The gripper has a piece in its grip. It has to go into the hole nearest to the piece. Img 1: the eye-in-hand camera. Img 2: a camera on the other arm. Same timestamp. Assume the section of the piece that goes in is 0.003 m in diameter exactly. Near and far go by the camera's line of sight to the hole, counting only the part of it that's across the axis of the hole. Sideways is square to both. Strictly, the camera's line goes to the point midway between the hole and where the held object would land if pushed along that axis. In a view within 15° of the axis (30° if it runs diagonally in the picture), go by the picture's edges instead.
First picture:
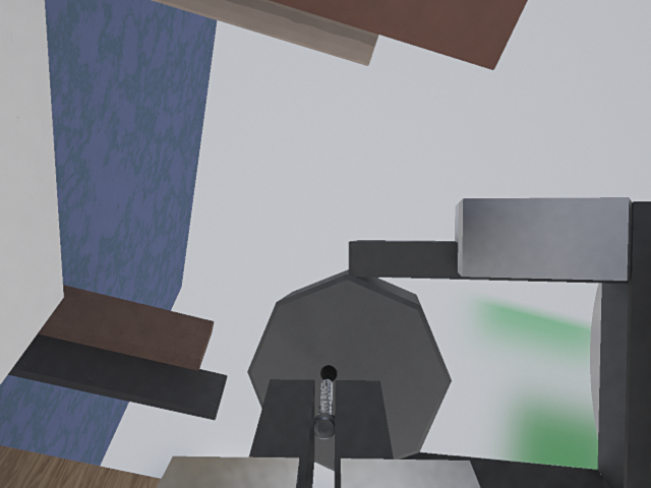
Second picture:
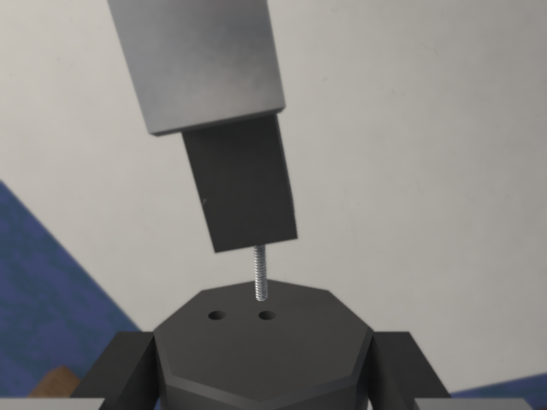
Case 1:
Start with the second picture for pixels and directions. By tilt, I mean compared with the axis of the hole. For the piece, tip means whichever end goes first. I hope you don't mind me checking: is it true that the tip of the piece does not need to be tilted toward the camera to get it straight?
No
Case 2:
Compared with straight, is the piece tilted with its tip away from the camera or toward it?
It's tilted with its tip away from the camera.
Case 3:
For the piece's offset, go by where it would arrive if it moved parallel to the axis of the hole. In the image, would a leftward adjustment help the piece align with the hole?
No
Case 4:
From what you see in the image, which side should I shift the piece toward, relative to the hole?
The right
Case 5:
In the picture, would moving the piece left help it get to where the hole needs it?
No
